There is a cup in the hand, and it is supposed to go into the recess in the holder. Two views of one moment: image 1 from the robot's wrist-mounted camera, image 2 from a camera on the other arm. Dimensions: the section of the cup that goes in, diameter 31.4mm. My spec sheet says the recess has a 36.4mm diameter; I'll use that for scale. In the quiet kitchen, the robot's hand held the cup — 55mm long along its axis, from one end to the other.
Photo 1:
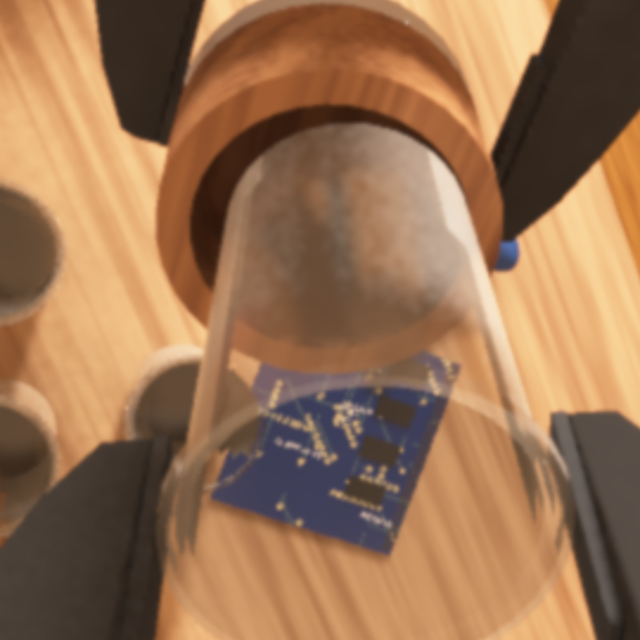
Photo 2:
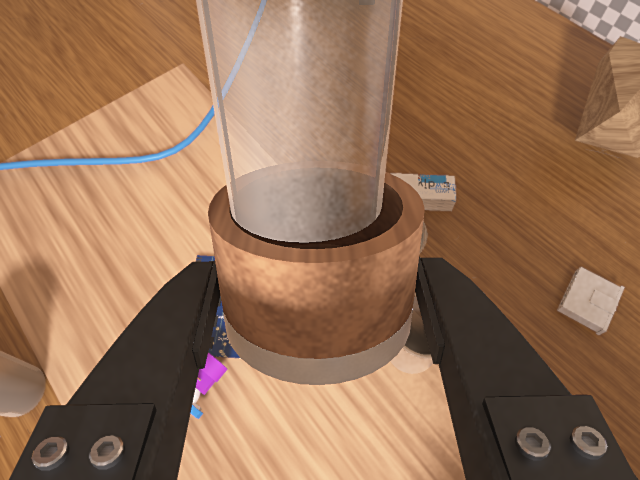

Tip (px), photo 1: (348, 236)
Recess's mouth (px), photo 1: (330, 235)
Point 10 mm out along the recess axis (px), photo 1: (332, 277)
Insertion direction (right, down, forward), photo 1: [-0.06, -0.59, 0.80]
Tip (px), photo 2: (306, 202)
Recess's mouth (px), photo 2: (316, 202)
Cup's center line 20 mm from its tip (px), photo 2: (303, 106)
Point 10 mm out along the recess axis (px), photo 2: (315, 157)
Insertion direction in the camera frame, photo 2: [0.01, 0.85, 0.53]
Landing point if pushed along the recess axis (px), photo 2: (306, 204)
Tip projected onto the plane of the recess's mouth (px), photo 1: (348, 234)

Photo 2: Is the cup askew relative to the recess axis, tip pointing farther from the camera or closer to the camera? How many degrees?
0.2° farther
